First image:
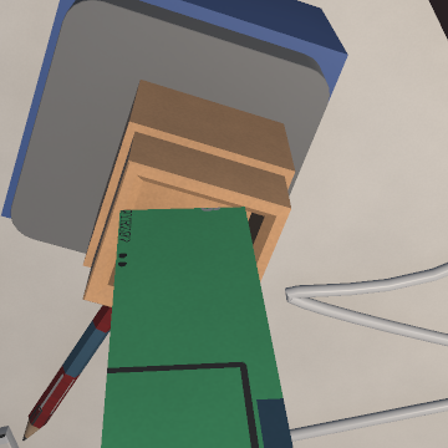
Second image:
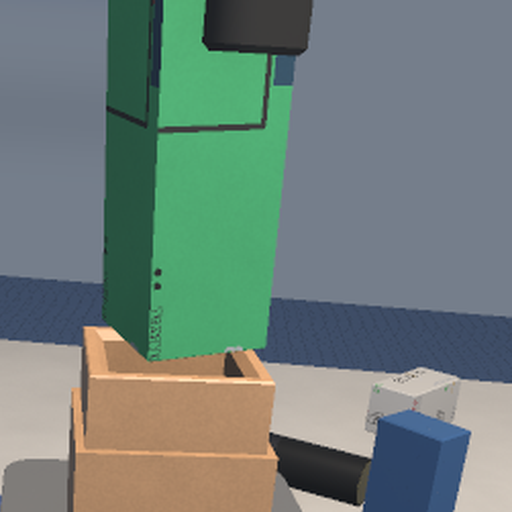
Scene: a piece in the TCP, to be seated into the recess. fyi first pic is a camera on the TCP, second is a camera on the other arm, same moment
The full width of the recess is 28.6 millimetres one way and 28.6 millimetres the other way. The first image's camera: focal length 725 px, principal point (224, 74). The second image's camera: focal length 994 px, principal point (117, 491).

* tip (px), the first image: (182, 259)
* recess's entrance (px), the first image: (184, 255)
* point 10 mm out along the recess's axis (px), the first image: (183, 282)
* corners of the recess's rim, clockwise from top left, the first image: (142, 184), (265, 220), (224, 321), (106, 290)
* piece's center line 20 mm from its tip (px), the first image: (186, 323)
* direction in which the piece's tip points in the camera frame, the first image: [-0.09, -0.39, 0.91]
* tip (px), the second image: (181, 333)
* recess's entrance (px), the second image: (172, 352)
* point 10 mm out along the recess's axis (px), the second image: (176, 306)
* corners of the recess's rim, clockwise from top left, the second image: (103, 331), (227, 336), (249, 374), (110, 369)
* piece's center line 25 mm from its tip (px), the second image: (188, 217)
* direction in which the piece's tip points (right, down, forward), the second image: [-0.03, 0.87, 0.49]
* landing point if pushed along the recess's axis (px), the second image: (179, 351)
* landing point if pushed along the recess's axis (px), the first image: (183, 248)
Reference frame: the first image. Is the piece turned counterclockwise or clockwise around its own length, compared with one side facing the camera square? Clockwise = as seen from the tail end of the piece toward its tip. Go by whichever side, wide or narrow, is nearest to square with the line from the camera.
clockwise
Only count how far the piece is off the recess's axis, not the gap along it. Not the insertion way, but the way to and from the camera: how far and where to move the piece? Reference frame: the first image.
1.8 mm farther from the camera
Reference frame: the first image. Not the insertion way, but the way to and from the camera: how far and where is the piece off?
1.8 mm too close to the camera
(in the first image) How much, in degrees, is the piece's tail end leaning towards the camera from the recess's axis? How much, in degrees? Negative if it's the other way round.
-3
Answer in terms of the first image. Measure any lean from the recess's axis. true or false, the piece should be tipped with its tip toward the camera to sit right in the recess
false
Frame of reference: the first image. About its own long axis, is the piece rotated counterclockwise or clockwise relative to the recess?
counterclockwise
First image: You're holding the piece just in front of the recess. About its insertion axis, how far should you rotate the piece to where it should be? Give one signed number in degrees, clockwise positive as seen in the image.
+18°
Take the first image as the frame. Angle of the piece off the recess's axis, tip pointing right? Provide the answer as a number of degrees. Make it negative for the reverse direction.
-4
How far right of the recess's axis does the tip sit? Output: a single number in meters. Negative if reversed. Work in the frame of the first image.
-0.0004
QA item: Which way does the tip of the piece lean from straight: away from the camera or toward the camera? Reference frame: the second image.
The tip leans 5° away from the camera.
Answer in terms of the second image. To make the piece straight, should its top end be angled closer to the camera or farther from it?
It should be angled farther from the camera.
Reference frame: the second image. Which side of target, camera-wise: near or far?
Far.
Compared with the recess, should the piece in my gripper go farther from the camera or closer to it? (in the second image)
It should go closer to the camera.
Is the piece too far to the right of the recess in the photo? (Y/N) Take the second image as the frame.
Y
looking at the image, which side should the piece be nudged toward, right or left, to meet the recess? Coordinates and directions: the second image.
left
